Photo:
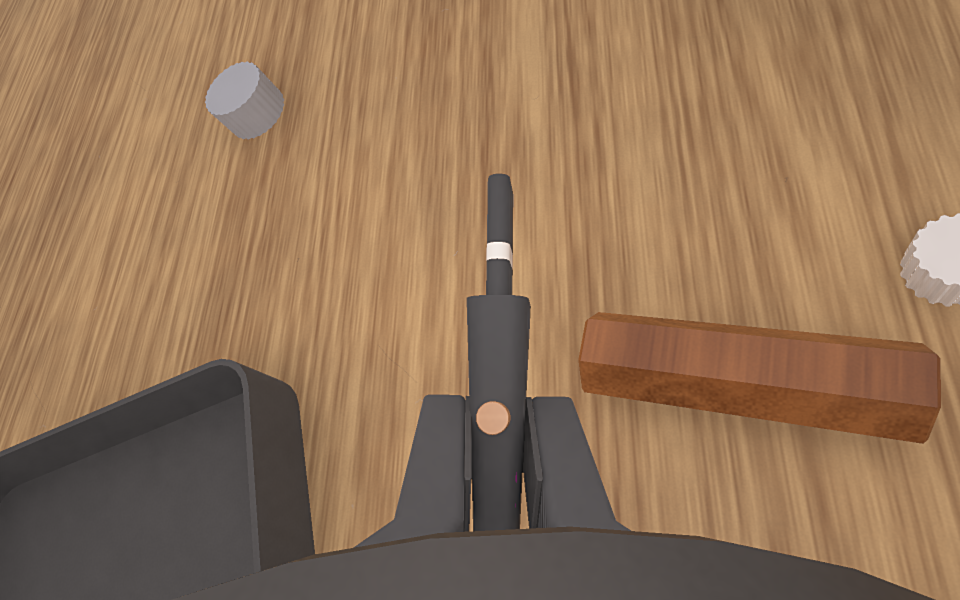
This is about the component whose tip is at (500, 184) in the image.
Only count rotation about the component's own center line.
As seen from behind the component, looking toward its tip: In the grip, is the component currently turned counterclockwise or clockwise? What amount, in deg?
Counterclockwise, 9°

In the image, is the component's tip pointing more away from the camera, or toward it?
Away
